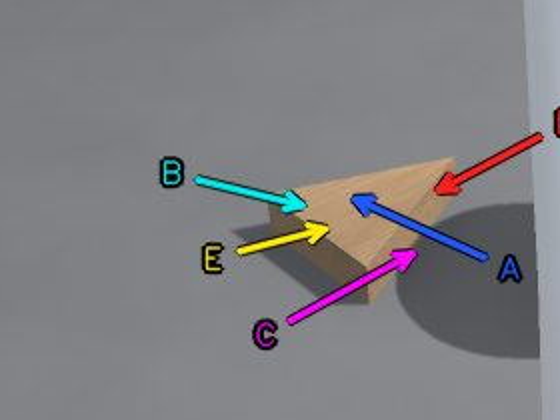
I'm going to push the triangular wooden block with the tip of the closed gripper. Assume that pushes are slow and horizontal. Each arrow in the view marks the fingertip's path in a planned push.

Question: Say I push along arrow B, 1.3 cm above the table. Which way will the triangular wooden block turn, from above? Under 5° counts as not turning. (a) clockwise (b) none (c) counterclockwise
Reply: c
